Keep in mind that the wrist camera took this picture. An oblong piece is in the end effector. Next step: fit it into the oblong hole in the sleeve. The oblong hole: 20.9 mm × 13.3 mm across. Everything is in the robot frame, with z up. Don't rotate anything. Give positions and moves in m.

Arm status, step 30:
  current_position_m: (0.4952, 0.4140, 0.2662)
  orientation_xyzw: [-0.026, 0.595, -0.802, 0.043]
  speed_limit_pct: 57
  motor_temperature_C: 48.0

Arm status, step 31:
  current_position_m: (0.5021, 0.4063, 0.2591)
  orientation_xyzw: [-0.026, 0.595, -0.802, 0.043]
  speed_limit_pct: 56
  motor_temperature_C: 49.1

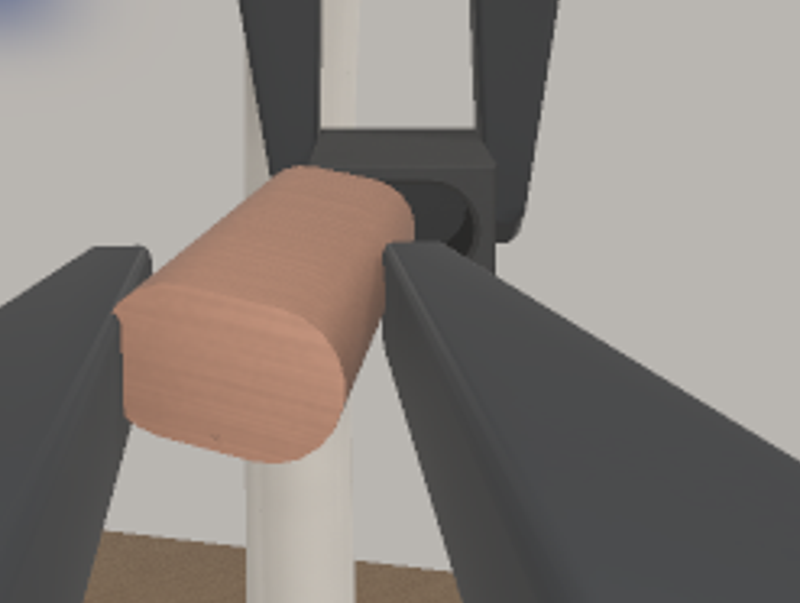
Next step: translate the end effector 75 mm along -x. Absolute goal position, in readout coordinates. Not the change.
(0.4271, 0.4063, 0.2591)
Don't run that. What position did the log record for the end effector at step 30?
(0.4952, 0.4140, 0.2662)
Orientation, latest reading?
[-0.026, 0.595, -0.802, 0.043]
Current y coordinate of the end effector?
0.4063
